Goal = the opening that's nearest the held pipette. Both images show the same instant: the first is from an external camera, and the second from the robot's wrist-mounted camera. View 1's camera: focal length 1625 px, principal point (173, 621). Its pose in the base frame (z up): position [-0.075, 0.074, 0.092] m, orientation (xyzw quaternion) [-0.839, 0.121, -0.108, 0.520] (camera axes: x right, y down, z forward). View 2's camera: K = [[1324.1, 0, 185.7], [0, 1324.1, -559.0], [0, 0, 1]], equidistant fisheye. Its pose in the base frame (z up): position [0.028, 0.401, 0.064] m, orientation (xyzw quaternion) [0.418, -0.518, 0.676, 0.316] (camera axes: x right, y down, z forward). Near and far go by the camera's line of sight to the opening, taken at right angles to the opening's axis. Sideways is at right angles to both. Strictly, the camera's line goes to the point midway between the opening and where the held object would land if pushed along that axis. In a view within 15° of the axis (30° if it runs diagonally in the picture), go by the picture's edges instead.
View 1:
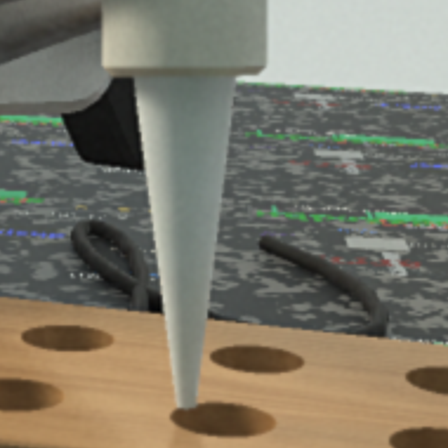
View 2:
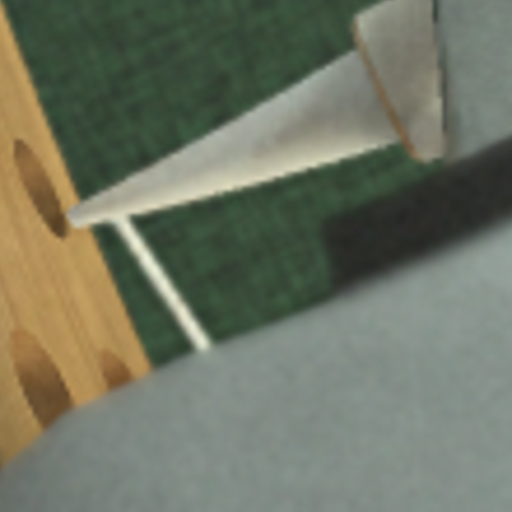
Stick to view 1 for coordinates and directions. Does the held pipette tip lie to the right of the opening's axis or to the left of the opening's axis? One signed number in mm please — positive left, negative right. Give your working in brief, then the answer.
Tip at (186, 406), opening at (223, 419)
Gap along the axis ≈ 1.7 mm
Pushed straight in, it lands at (185, 419)
Its miss has a component of 37.5 px left
Scale that way ≈ 8.2 px/mm
Offset = 37.5 / 8.2 = 4.6 mm
=> 4.6

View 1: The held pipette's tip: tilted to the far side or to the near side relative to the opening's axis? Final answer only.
Near side

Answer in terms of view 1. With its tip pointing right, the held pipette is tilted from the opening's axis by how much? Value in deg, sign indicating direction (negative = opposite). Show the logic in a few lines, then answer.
Tip at (186, 406)
30 mm back along its center line: (185, 149)
If it were straight, that would be at (201, 153)
The difference has a component of 17.2 px left
At about 8.76 px/mm, that's 17.2 / 8.76 = 2.0 mm
Its back end leans asin(2.0 / 30) = 4° that way, so its tip points right
=> 4
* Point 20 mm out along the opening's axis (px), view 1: (234, 256)
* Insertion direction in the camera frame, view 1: [-0.05, 0.90, 0.44]
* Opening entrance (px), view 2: (40, 188)
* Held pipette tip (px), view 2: (72, 218)
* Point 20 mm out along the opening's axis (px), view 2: (199, 117)
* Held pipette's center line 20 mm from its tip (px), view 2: (233, 157)
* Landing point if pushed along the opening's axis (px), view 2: (58, 224)
